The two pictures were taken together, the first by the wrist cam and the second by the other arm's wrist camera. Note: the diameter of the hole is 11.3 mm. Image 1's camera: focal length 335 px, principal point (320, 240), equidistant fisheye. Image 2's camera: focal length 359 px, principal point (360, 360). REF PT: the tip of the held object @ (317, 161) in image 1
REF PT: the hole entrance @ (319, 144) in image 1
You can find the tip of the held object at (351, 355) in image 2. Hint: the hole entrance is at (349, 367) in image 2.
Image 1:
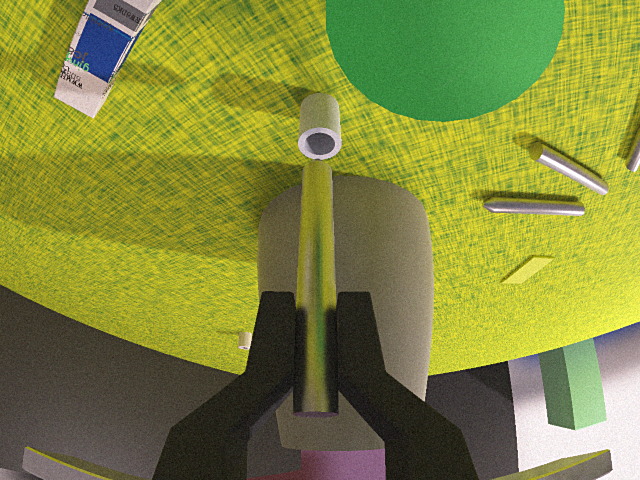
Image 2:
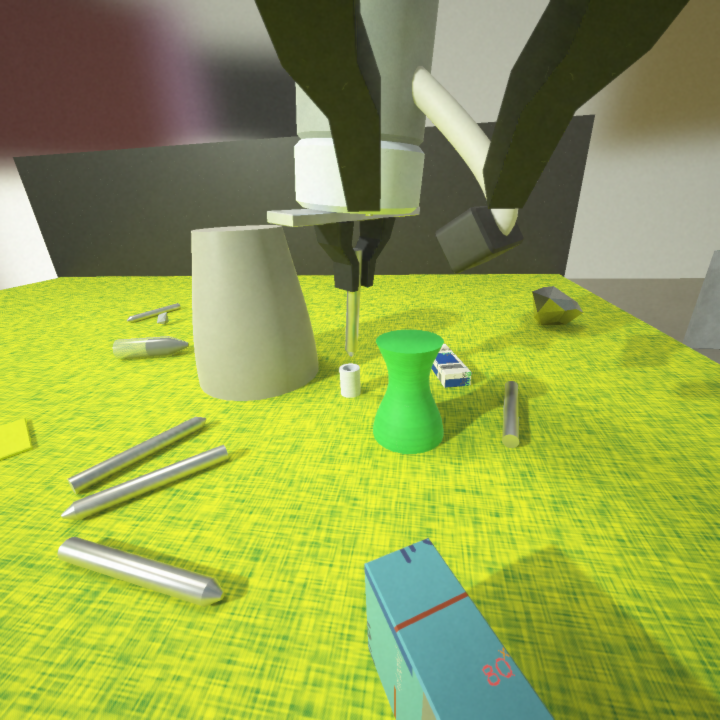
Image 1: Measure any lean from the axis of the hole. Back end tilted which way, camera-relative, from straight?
Toward the camera.
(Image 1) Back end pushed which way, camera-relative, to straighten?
Away from the camera.
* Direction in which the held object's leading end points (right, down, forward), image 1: [0.00, -0.79, 0.61]
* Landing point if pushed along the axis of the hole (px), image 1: (317, 141)
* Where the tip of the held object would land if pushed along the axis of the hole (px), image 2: (351, 367)
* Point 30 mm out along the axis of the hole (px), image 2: (347, 331)
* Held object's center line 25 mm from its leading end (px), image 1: (316, 214)
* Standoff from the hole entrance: 10 mm
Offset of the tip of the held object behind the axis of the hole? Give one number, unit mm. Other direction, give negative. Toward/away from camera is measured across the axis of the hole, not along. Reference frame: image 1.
-1
